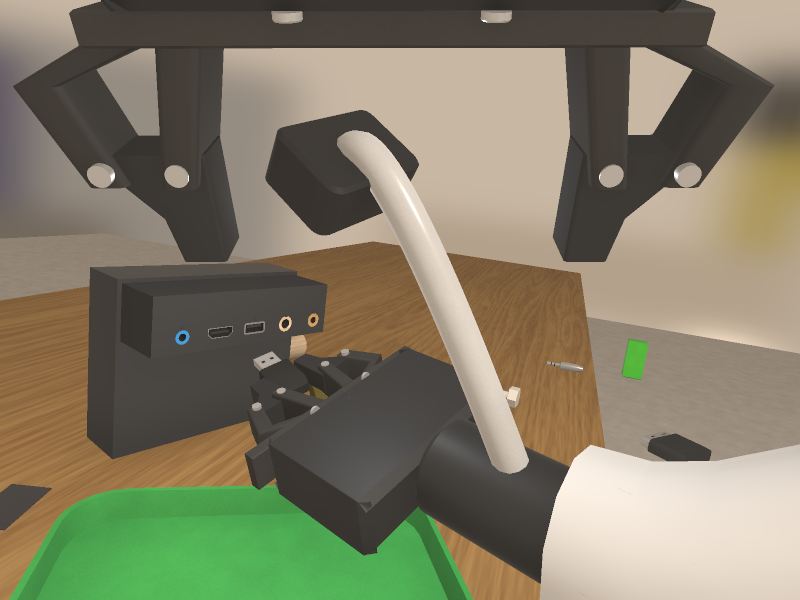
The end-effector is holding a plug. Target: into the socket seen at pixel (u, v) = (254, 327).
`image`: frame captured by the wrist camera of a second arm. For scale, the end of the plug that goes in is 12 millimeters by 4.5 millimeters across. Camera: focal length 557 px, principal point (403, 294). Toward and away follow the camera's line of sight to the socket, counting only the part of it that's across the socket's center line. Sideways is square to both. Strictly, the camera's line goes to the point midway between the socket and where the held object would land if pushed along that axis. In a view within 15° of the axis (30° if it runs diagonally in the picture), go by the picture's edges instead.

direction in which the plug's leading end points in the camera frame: [-0.66, -0.43, 0.62]
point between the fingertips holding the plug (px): (281, 377)
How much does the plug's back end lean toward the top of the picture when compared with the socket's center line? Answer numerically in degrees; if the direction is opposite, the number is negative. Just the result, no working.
-14
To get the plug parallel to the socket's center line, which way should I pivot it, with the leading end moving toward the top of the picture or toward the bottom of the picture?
down
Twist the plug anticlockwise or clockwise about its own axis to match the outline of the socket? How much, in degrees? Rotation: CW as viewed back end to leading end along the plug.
clockwise, 19°
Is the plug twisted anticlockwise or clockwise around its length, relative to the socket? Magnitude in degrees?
anticlockwise, 19°
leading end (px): (263, 358)
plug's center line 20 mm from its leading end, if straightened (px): (285, 368)
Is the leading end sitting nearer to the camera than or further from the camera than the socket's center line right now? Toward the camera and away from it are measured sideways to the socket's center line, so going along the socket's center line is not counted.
further
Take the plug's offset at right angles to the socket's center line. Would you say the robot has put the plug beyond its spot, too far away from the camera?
Yes
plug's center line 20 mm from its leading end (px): (281, 376)
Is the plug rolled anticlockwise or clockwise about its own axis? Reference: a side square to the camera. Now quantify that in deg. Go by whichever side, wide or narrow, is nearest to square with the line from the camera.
clockwise, 28°
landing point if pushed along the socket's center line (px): (253, 353)
